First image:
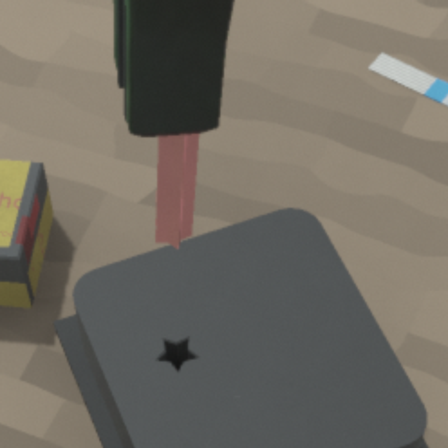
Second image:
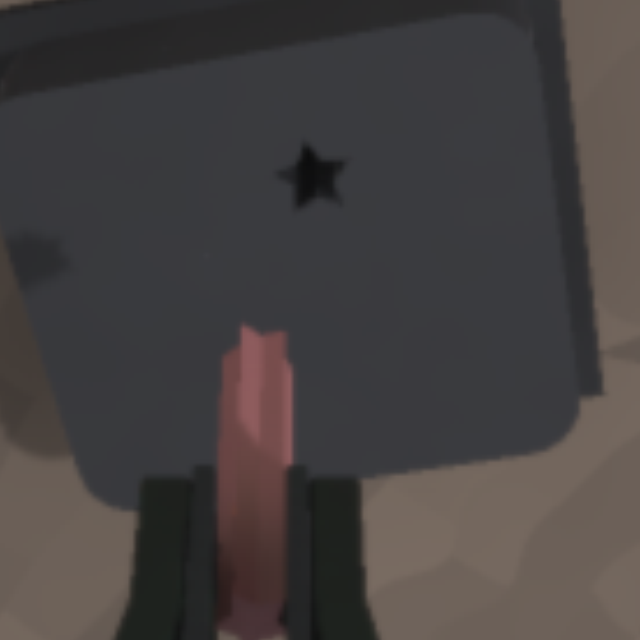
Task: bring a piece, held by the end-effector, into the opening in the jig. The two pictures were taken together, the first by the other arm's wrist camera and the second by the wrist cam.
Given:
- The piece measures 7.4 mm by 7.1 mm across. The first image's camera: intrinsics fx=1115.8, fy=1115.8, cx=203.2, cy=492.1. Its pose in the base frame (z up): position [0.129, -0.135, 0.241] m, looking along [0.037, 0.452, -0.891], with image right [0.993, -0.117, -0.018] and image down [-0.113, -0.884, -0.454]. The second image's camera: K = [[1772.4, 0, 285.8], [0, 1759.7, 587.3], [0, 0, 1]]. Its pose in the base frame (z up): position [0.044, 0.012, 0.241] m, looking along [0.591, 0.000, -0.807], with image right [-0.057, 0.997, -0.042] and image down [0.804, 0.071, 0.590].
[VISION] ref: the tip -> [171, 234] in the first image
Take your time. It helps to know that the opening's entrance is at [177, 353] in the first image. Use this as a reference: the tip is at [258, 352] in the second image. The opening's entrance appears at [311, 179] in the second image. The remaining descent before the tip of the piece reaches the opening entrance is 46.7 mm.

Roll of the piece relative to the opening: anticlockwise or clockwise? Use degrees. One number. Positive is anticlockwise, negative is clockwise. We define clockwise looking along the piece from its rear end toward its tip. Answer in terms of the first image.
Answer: 15
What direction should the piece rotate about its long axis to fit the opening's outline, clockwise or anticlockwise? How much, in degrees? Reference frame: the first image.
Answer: 15° clockwise
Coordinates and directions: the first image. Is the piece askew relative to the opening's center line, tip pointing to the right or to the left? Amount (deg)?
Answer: 5° left
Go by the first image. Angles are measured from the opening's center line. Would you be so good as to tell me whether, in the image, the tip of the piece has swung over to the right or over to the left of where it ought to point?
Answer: It has swung 5° over to the left.
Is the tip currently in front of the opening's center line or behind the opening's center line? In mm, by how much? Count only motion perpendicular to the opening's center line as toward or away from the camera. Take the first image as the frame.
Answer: 4.3 mm in front
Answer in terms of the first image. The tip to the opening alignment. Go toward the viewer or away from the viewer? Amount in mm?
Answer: 4.3 mm away
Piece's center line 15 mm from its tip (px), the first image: [174, 177]
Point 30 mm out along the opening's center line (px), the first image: [171, 271]
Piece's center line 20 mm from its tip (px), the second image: [256, 463]
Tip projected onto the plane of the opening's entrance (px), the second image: [278, 179]
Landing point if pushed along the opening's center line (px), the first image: [180, 368]
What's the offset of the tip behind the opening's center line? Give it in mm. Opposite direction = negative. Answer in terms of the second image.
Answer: 0.5
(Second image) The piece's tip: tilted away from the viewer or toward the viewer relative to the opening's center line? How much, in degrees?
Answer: 5° toward
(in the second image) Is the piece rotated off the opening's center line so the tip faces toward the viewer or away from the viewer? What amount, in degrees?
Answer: 5° toward
